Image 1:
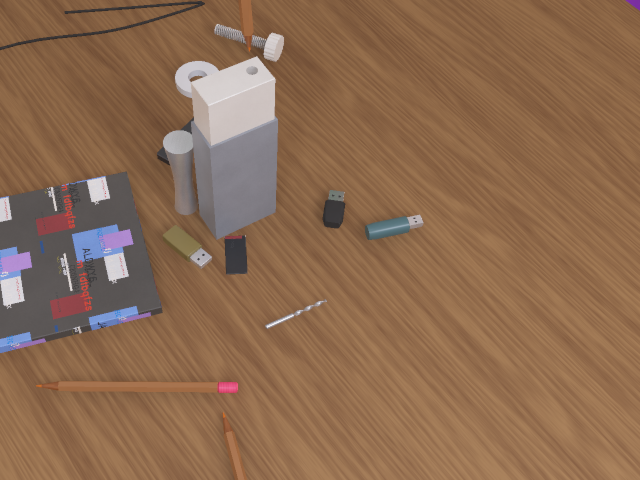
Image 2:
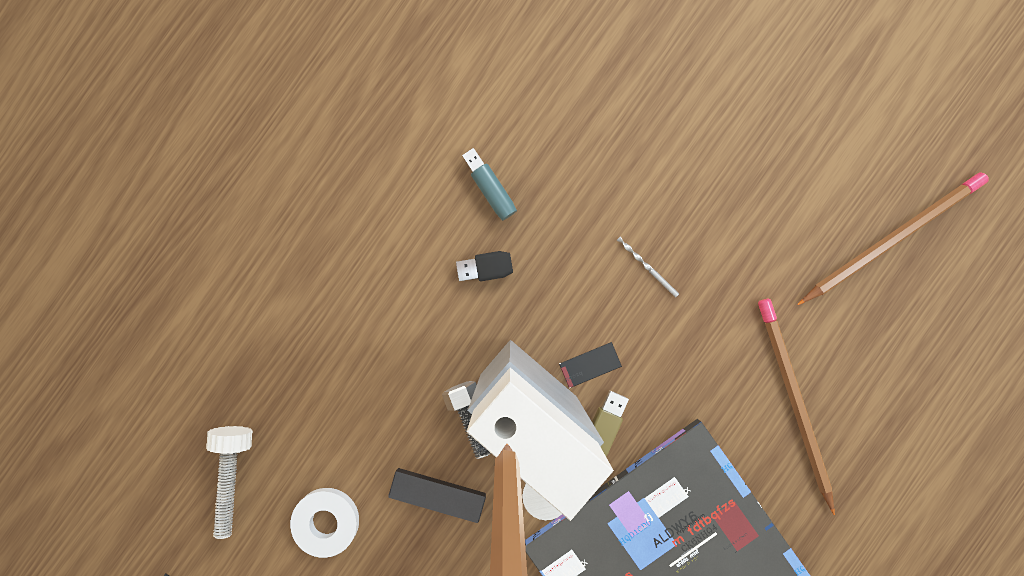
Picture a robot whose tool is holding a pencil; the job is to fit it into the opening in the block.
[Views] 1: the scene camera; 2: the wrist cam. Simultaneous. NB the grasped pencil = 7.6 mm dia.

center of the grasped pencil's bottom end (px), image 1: [249, 50]
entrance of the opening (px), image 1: [252, 70]
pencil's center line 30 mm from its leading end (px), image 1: [245, 14]
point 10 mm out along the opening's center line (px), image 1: [252, 59]
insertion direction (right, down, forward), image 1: [-0.06, 0.57, 0.82]
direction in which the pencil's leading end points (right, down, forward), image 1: [0.01, 0.57, 0.82]
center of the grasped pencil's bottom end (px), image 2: [507, 444]
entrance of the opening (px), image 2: [505, 427]
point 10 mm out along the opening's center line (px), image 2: [505, 434]
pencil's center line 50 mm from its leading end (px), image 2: [507, 510]
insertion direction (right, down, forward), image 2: [0.00, 0.00, 1.00]
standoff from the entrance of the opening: 17.4 mm
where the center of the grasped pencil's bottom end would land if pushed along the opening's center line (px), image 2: [507, 431]
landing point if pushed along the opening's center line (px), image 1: [249, 70]

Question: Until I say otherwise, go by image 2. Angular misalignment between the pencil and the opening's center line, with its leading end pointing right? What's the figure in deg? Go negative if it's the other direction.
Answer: -1

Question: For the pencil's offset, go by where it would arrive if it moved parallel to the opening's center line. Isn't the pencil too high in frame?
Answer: No

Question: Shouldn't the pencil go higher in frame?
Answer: Yes

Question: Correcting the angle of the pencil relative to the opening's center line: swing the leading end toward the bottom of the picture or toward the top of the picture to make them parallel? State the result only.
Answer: down

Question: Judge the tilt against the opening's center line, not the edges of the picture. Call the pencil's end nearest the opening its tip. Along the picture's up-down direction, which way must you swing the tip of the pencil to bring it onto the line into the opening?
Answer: Downward
